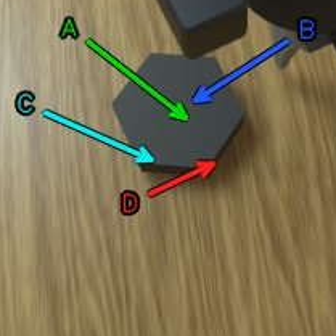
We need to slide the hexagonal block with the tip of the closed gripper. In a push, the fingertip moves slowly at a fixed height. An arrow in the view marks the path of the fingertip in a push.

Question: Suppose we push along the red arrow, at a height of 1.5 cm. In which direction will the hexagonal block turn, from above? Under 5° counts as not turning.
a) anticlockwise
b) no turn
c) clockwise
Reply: a
